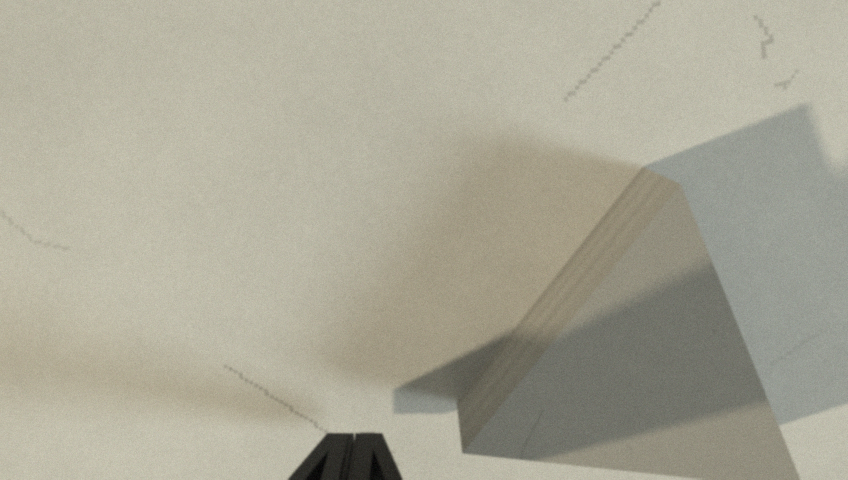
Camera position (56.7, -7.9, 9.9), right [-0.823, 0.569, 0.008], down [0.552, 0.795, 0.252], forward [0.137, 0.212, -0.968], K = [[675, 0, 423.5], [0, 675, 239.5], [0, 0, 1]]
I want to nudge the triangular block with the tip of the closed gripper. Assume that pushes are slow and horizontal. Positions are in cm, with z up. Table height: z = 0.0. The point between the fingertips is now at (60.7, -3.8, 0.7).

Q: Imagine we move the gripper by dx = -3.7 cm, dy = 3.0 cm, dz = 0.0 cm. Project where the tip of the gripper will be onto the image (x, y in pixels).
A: (658, 464)

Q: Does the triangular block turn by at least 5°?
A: No
